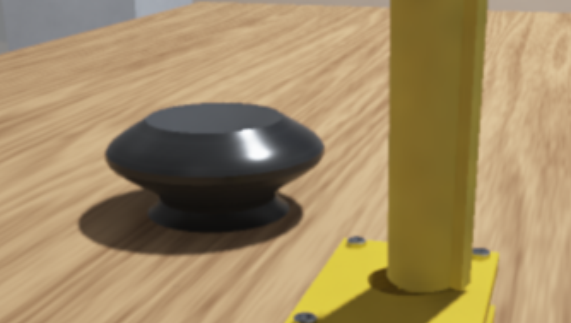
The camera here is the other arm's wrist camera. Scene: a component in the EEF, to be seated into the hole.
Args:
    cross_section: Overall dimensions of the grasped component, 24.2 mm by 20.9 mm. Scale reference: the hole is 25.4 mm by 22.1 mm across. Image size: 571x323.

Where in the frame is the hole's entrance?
[405, 280]

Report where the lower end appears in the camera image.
[423, 277]

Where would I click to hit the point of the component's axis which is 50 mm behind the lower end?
[428, 111]

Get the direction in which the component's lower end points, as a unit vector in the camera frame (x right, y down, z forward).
[0.02, 0.88, 0.48]

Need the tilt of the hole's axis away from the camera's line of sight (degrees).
67°

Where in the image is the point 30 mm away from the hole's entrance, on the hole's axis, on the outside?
[408, 180]

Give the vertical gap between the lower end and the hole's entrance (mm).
1.2 mm

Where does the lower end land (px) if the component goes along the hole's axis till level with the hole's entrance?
[423, 281]

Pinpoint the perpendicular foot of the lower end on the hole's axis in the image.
[405, 276]

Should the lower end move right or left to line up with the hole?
left

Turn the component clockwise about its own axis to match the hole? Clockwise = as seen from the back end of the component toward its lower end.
no

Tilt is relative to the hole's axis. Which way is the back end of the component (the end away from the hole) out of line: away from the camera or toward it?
Toward it

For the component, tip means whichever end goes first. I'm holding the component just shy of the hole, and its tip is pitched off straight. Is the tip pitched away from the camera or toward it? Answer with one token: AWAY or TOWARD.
AWAY

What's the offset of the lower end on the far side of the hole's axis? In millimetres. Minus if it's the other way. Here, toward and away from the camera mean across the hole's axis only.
-0.3

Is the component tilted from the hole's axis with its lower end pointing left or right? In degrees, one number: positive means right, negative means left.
1

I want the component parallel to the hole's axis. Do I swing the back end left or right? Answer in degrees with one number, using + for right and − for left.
1
